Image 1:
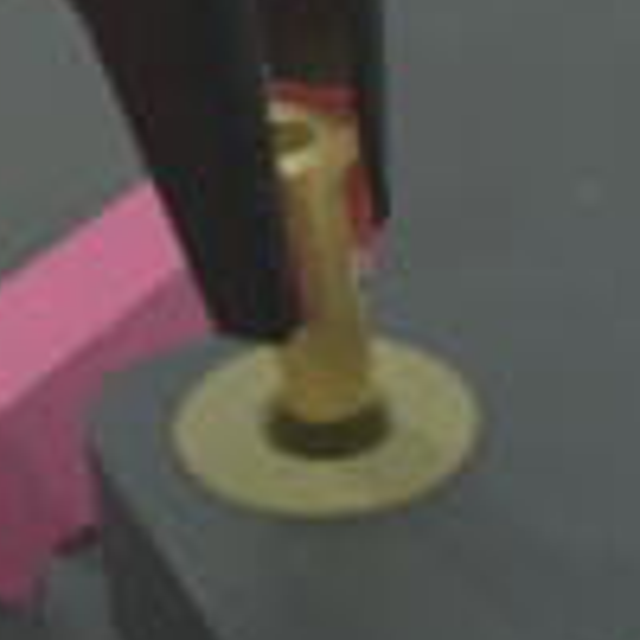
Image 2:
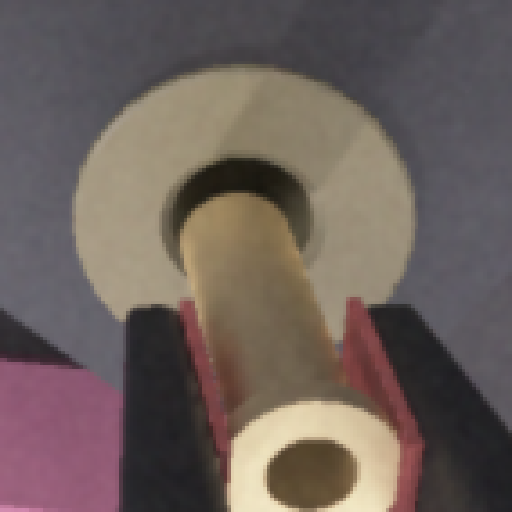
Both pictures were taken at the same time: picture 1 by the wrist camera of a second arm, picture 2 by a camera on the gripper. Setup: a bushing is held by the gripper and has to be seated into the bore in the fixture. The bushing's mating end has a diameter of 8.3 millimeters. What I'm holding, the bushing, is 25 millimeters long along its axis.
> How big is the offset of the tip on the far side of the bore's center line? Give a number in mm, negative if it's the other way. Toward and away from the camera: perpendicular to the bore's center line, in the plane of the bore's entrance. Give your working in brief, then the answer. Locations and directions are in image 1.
Image 1: tip at [330, 390], bore at [327, 416]
Image 2: tip at [235, 239], bore at [242, 225]
Let g be the gap along the axis, d the offset away from image 1's camera, and s the offset to the right in image 1
s ≈ 0.4 mm
In image 1 it looks 2.3 mm out along the axis: 0.81 g + 0.59 d = 2.3
In image 2 it looks -0.8 mm across the axis (right is positive): -0.96 d - 0.29 s = -0.8
Solving: g = 2.3 mm, d = 0.7 mm
Answer: 0.7
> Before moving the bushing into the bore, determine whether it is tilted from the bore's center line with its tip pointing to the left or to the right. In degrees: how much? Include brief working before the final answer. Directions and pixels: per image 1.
Tip at [330, 390]
20 mm back along its center line: [291, 196]
If it were straight, that would be at [320, 187]
The difference has a component of 28.8 px to the left
At about 12.47 px/mm, that's 28.8 / 12.47 = 2.3 mm
Its back end leans asin(2.3 / 20) = 7° that way, so its tip points to the right
Answer: right, 7°
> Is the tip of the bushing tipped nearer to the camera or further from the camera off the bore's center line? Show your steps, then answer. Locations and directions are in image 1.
Tip at [330, 390]
20 mm back along its center line: [291, 196]
If it were straight, that would be at [320, 187]
The difference has a component of 5.7 px nearer to the camera
At about 6.06 px/mm, that's 5.7 / 6.06 = 0.9 mm
Its back end leans asin(0.9 / 20) = 3° that way, so its tip points further from the camera
Answer: further
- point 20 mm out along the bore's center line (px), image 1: [317, 217]
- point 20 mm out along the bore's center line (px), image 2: [271, 374]
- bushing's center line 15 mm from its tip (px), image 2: [276, 365]
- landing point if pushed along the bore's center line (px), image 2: [232, 225]
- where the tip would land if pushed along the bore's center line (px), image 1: [331, 411]
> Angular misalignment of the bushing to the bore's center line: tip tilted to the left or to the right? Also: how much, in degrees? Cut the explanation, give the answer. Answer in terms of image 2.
left, 5°
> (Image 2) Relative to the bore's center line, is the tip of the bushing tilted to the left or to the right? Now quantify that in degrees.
left, 5°
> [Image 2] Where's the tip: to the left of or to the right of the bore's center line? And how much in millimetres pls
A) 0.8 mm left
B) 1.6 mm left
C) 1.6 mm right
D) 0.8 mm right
A
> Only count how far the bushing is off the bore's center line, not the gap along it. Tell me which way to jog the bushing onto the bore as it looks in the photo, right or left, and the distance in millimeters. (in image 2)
Right, 0.8 millimeters
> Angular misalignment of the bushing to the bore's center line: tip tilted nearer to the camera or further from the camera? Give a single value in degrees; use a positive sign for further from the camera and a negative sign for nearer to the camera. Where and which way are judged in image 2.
-6
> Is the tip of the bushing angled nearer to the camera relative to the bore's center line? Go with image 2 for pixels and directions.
yes
